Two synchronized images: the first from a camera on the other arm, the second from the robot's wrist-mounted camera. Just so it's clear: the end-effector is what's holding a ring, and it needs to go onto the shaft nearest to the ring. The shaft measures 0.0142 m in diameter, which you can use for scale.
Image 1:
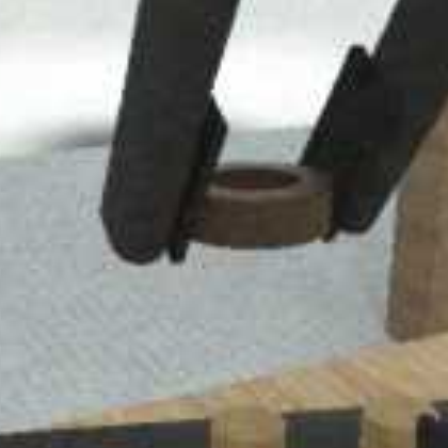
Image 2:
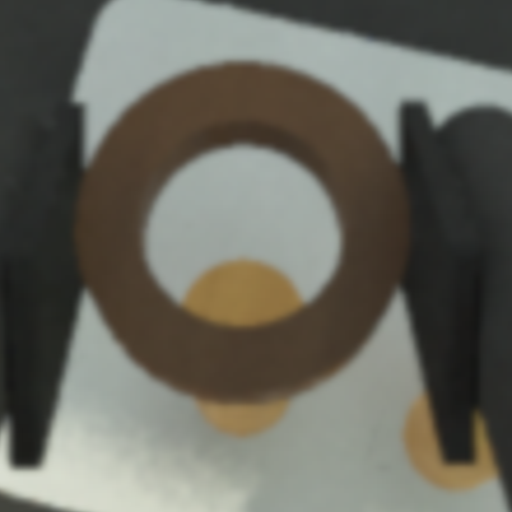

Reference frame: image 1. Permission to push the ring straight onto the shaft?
Yes. It's lined up and straight, so slide it straight on.
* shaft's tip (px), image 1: (248, 422)
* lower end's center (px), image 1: (251, 226)
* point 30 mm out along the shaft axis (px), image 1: (252, 276)
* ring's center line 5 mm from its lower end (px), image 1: (252, 198)
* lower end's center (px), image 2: (243, 241)
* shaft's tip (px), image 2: (242, 324)
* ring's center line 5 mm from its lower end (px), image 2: (243, 229)
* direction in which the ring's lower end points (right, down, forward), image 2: [-0.02, 0.41, 0.91]
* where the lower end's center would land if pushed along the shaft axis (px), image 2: (243, 316)
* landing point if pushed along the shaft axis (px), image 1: (247, 420)
